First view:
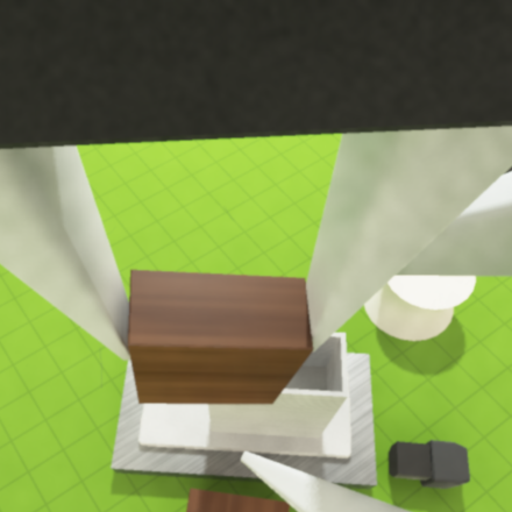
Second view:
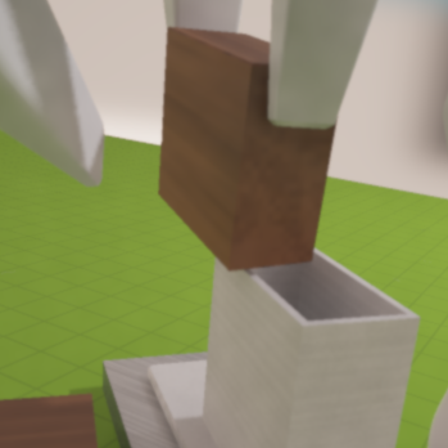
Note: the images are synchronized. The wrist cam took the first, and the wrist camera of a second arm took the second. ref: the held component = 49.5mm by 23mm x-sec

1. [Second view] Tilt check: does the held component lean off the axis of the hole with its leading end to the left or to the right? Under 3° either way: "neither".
neither

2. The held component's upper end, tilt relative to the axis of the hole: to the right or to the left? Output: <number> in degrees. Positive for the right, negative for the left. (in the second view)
1.7

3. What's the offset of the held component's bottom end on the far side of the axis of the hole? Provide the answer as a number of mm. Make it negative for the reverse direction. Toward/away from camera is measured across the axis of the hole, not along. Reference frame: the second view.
20.3

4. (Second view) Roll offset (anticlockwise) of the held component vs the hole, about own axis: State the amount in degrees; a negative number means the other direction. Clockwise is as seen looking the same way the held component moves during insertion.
6.3

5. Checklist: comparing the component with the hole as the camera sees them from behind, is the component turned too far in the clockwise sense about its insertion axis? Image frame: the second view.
No

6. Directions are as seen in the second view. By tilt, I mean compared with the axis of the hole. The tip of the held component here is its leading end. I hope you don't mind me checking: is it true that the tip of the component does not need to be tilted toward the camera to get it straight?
No

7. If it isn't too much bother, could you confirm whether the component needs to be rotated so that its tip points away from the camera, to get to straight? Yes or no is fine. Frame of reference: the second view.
No

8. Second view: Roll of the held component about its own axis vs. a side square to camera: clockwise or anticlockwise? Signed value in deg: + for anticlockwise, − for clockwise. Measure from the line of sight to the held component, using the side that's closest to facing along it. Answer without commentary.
27.0
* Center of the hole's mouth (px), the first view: [277, 360]
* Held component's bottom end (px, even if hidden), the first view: [206, 375]
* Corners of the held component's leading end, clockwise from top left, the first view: [141, 347], [266, 350], [270, 403], [140, 403]
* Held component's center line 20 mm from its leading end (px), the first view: [211, 352]
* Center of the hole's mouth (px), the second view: [306, 276]
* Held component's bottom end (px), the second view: [228, 226]
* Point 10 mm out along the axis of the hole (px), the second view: [311, 236]
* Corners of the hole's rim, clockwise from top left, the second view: [225, 246], [305, 245], [408, 314], [307, 321]
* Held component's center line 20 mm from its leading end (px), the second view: [236, 154]
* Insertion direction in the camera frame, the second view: [-0.11, 0.95, 0.30]
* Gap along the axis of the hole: 5.1 mm
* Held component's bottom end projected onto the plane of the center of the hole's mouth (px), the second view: [227, 244]
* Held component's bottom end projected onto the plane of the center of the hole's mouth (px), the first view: [206, 381]

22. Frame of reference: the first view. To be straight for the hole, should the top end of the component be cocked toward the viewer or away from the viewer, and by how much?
Away from the viewer, 1.8°

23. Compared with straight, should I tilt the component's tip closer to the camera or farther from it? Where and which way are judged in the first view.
Closer to the camera.
